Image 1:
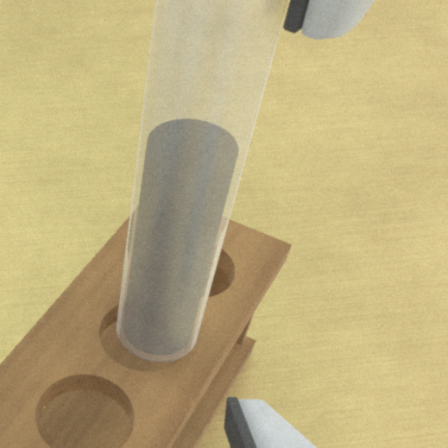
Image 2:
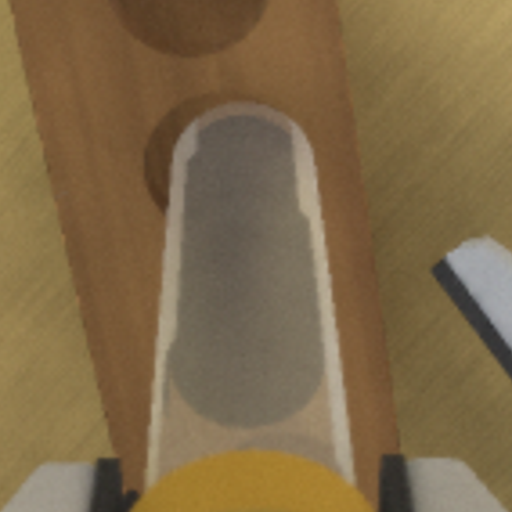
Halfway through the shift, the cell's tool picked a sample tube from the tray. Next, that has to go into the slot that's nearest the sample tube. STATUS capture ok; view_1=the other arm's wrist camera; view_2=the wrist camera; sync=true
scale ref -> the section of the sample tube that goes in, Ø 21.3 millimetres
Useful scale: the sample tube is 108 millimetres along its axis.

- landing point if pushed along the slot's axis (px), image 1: [155, 337]
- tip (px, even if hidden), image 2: [243, 166]
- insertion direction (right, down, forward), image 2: [0.03, -0.43, 0.90]
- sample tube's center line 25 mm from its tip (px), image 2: [244, 236]
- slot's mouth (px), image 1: [143, 334]
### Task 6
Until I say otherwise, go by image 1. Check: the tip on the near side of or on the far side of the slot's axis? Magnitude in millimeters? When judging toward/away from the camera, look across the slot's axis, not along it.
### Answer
near side, 0.5 mm
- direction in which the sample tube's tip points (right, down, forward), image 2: [0.02, -0.42, 0.91]
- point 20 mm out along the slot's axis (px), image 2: [222, 222]
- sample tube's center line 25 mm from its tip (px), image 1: [169, 266]
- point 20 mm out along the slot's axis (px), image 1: [152, 284]
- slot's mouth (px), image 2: [223, 167]
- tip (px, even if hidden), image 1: [156, 331]
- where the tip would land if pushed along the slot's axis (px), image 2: [242, 160]
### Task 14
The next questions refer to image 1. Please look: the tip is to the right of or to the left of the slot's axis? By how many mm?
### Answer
right, 3.1 mm
